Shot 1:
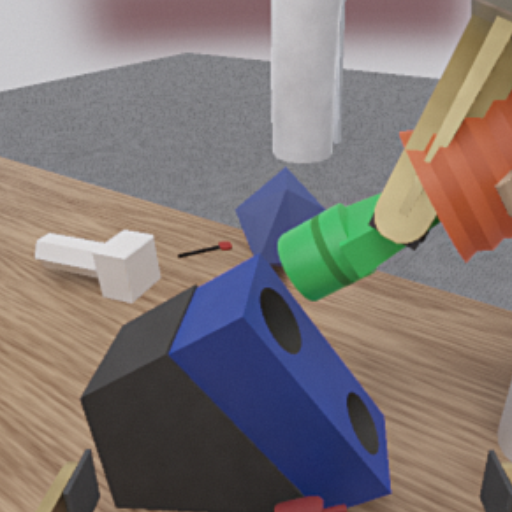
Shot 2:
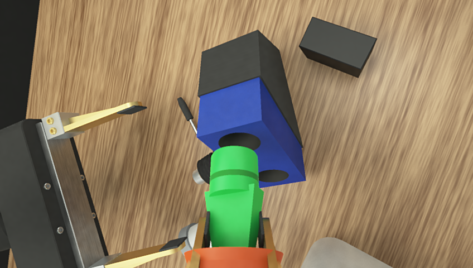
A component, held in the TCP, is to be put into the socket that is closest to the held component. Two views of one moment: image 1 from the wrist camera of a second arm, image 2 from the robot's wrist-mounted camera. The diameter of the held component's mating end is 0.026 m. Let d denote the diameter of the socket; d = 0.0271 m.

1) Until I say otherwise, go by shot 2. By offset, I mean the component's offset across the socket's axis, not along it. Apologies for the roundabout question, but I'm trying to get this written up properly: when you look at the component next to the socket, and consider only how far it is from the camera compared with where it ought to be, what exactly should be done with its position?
Move it farther from the camera
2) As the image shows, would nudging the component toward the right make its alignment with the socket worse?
No
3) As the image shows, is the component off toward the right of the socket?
No
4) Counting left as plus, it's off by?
3.0 mm
